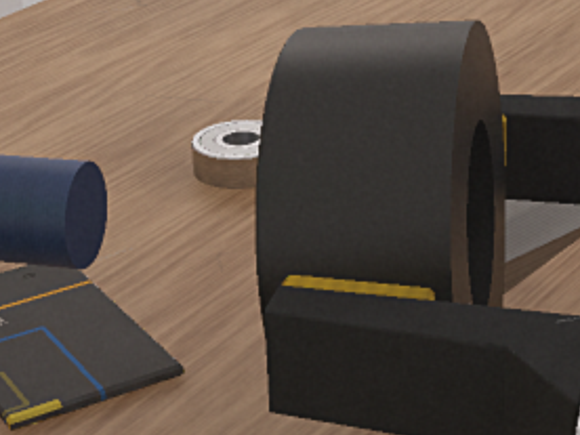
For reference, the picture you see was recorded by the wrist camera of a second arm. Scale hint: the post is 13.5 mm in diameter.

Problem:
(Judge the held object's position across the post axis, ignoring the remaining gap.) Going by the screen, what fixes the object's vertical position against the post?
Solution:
Bring it lower

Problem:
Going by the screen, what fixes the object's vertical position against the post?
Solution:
Bring it lower

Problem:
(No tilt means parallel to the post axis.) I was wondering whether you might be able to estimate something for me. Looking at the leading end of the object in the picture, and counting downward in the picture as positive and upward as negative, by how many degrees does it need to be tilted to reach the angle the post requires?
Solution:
-4.6°

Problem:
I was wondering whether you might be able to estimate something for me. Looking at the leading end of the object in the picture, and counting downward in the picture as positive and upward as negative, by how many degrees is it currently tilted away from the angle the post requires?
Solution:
+4.6°

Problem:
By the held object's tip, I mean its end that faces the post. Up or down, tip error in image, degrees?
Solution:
Down 4.6°

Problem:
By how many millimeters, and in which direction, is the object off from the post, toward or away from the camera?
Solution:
1.2 mm toward the camera

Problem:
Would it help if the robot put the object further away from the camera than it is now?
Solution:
Yes

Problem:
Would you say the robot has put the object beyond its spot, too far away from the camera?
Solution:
No
